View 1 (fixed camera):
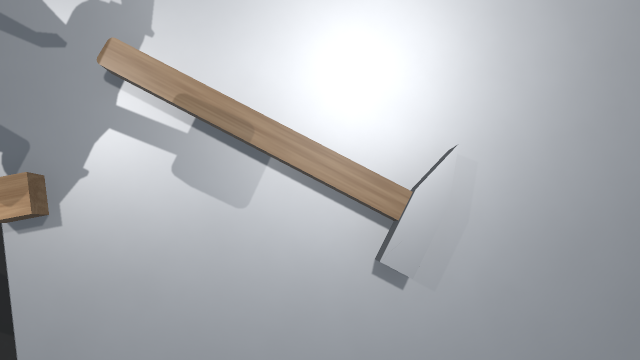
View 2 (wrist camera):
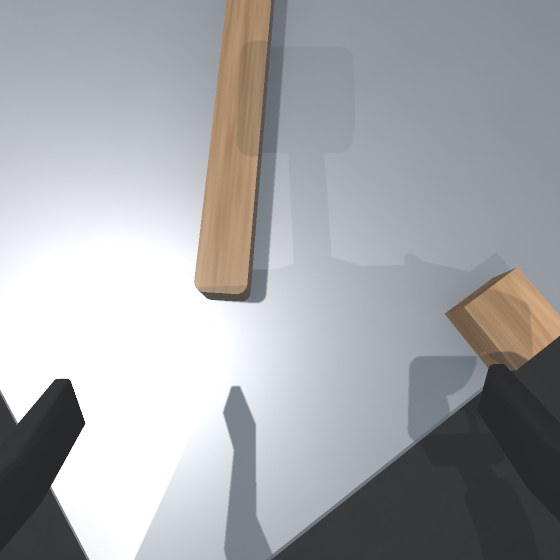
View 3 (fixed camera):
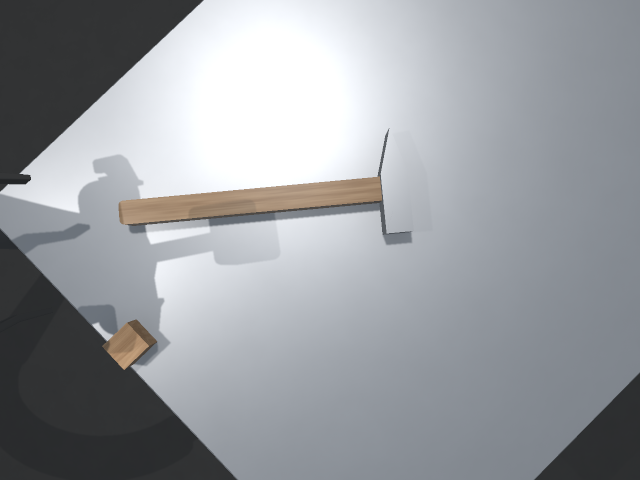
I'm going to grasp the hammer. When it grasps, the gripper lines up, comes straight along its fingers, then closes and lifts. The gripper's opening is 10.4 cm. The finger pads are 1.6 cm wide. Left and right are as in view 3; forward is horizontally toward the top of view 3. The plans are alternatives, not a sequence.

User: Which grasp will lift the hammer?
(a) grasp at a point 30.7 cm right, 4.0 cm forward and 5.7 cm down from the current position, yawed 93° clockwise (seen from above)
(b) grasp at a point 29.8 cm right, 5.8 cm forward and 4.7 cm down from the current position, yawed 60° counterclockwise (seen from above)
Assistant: (a)

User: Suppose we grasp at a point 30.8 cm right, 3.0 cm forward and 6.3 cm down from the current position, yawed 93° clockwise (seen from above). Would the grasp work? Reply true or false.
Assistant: true

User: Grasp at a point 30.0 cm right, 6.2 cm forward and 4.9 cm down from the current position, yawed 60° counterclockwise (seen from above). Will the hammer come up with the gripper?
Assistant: No

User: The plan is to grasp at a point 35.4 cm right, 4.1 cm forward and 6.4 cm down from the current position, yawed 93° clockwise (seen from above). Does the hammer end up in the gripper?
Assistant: No.

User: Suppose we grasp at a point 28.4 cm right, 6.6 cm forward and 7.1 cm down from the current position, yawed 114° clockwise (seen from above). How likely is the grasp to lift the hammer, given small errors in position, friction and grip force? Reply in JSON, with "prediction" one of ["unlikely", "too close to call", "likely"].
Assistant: {"prediction": "likely"}

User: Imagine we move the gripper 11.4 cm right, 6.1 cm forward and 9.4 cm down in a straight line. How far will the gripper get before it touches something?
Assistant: About 13.0 cm
